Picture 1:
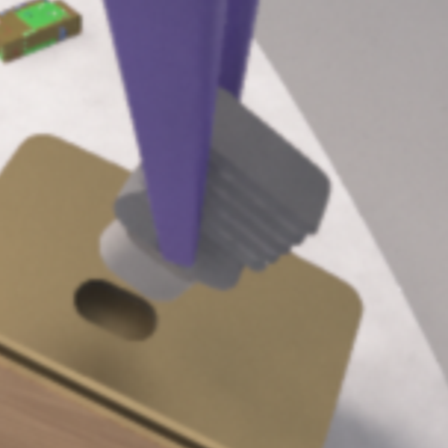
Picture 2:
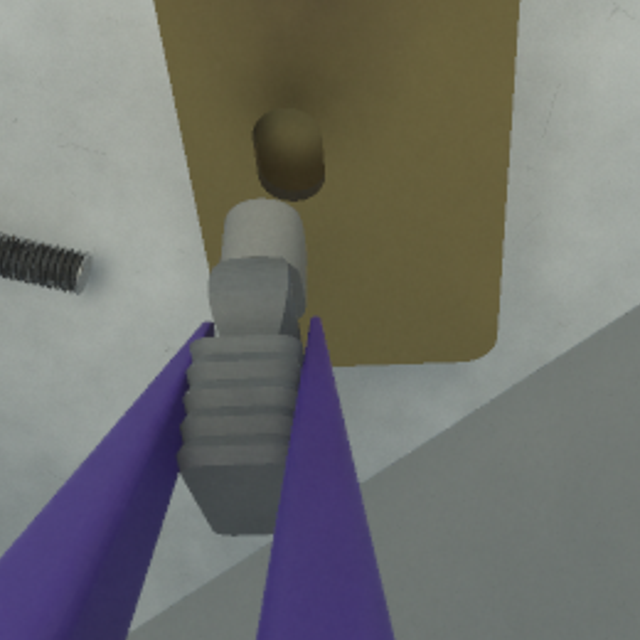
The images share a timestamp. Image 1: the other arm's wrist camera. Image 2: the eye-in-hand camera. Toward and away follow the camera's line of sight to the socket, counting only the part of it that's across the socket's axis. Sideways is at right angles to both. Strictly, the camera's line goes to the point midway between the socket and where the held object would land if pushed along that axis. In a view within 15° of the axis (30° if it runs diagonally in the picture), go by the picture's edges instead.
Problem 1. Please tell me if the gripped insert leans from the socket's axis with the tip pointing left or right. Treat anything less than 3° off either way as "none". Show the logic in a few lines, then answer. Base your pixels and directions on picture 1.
Tip at [140, 264]
50 mm back along its center line: [246, 171]
If it were straight, that would be at [195, 141]
The difference has a component of 59.6 px right
At about 4.47 px/mm, that's 59.6 / 4.47 = 13.3 mm
Its rear end leans asin(13.3 / 50) = 15° that way, so its tip points left
=> left
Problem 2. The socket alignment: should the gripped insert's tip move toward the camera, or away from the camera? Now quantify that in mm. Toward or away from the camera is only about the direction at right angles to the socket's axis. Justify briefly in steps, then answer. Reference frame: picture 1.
Picture 1: tip at [140, 264], socket at [115, 309]
Picture 2: tip at [267, 235], socket at [289, 156]
Let g be the gap along the axis, d the offset away from picture 1's camera, and s the offset to the right in picture 1
s ≈ 1.2 mm
In picture 1 it looks 13.9 mm out along the axis: 0.56 g + 0.83 d = 13.9
In picture 2 it looks 17.6 mm out along the axis: 0.54 g - 0.22 d + 0.81 s = 17.6
Solving: g = 29.5 mm, d = -3.2 mm
=> away, 3.2 mm
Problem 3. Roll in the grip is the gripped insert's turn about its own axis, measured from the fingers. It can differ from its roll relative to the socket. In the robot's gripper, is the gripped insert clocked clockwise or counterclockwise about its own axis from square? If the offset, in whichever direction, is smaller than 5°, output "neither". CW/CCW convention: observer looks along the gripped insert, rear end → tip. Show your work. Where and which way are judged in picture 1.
Across its tip, its midline runs from [103, 236] to [177, 291]
Square in the fingers, that would run from [103, 237] to [177, 291]
So it's rolled about 0°
=> neither
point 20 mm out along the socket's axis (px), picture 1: [131, 273]
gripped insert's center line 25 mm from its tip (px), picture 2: [261, 337]
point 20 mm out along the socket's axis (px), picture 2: [283, 204]
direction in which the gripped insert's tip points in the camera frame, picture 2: [-0.03, -0.78, 0.63]
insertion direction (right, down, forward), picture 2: [-0.01, -0.58, 0.81]
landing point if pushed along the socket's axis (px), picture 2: [278, 161]
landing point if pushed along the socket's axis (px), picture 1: [116, 318]
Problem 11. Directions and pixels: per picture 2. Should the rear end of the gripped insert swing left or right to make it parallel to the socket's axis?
left
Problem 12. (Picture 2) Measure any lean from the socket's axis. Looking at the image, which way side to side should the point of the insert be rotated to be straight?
Right
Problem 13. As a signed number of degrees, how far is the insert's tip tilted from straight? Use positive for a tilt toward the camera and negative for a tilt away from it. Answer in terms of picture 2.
+15°
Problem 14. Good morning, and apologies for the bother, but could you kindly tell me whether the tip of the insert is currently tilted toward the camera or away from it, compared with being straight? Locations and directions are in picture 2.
Toward
